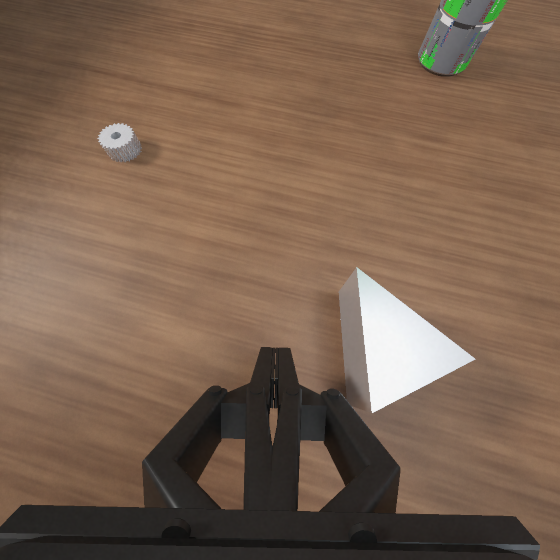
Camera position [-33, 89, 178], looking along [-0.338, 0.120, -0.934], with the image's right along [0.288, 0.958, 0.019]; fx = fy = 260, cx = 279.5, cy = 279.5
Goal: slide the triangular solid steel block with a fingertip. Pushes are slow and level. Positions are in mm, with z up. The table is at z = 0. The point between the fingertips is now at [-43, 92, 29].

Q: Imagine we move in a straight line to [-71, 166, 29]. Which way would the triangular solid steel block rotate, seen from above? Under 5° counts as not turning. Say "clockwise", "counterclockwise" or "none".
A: clockwise
